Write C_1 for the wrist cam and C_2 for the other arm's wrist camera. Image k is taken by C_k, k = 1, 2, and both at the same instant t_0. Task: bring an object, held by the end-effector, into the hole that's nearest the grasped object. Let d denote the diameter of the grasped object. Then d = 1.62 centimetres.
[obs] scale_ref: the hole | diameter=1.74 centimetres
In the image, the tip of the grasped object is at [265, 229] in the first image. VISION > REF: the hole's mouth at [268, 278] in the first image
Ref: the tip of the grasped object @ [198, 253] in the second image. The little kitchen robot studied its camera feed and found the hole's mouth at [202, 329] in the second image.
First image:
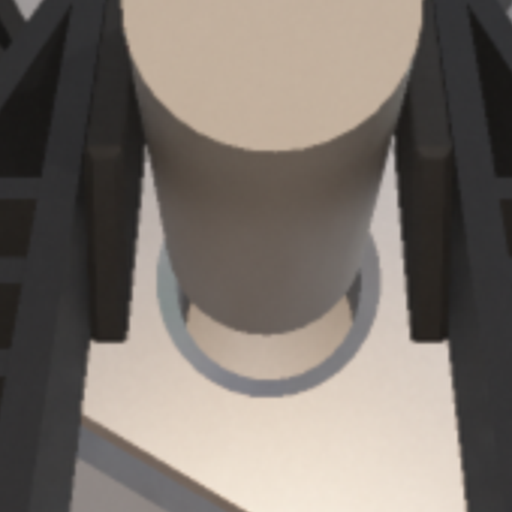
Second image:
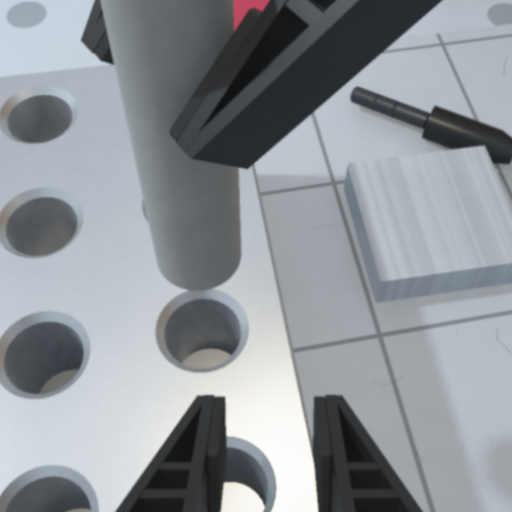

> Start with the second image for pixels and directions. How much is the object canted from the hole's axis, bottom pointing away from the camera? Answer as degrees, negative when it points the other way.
-1

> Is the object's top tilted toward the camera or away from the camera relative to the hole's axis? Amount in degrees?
1° away
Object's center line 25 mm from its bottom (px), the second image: [188, 171]

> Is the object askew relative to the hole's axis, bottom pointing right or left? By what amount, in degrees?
0°
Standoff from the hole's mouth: 31.2 mm
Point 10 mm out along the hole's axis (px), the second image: [199, 308]

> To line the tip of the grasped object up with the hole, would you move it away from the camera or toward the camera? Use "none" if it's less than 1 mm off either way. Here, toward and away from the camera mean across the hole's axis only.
none

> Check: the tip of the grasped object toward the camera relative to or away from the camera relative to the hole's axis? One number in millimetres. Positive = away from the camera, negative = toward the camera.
0.6
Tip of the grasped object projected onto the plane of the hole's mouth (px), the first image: [266, 294]
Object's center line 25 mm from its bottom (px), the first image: [267, 164]
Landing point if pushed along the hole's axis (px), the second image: [208, 326]

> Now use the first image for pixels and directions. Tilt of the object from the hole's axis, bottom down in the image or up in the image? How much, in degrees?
0°

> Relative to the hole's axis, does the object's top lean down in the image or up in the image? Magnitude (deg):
0°

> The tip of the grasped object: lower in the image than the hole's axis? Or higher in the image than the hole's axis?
Lower

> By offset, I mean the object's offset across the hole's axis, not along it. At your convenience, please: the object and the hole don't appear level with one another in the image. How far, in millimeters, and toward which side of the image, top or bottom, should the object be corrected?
Toward the top, 1.5 mm
